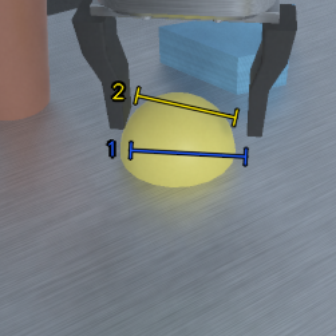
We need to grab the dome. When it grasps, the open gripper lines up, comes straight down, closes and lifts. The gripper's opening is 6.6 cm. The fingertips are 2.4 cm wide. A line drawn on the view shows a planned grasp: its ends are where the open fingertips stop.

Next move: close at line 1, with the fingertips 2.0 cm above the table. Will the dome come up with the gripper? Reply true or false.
false
